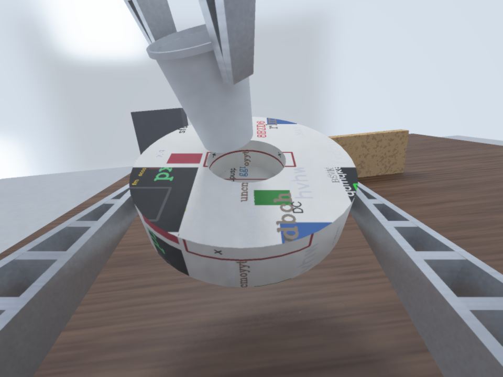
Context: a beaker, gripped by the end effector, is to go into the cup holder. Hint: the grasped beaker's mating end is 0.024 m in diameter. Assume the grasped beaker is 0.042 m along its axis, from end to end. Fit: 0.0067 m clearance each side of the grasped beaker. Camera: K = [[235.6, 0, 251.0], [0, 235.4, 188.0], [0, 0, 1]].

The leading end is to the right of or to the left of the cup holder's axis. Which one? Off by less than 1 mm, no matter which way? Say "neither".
Left
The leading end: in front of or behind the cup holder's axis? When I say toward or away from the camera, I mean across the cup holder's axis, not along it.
Behind
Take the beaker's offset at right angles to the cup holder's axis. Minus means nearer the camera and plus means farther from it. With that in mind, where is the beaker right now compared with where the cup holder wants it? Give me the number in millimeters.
+5.9 mm
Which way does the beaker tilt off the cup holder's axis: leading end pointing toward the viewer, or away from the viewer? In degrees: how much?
4° away
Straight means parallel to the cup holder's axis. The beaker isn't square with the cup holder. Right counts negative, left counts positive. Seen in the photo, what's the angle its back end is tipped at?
11°
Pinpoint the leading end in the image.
[228, 137]
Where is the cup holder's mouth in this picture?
[246, 158]
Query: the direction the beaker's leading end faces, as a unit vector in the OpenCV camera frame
[0.19, 0.70, 0.69]
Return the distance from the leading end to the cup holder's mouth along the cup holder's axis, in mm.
8.4
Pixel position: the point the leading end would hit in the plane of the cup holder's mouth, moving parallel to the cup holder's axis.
[229, 152]
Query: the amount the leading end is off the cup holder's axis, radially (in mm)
10.2
